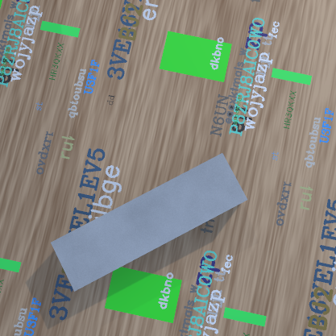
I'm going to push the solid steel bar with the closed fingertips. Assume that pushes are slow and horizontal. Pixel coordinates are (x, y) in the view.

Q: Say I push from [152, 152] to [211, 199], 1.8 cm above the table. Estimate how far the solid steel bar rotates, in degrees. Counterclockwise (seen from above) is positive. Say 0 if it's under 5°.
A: -23
